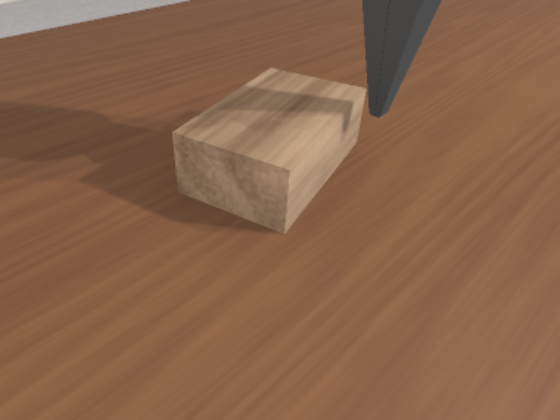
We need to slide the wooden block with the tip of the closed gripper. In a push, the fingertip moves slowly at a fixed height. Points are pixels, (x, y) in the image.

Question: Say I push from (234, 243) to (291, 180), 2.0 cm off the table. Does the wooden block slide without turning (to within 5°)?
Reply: No
